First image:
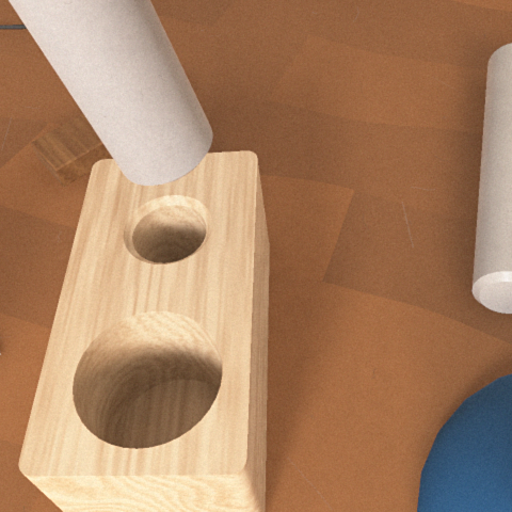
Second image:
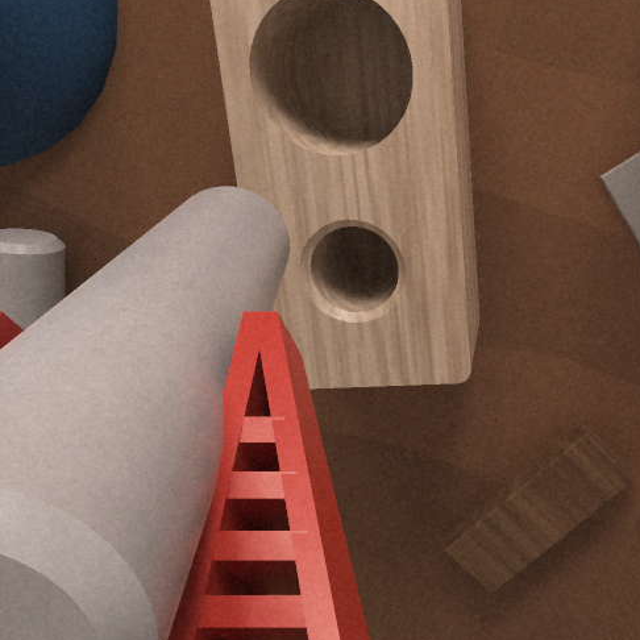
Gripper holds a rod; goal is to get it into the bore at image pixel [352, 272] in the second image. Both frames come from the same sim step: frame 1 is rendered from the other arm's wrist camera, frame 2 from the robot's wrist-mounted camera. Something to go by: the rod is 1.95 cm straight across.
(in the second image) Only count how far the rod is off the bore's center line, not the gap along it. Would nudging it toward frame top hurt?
Yes
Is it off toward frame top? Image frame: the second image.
Yes
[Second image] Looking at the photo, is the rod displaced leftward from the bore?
Yes
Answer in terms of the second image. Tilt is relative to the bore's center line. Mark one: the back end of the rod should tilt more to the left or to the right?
left
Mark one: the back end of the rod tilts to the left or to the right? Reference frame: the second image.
right
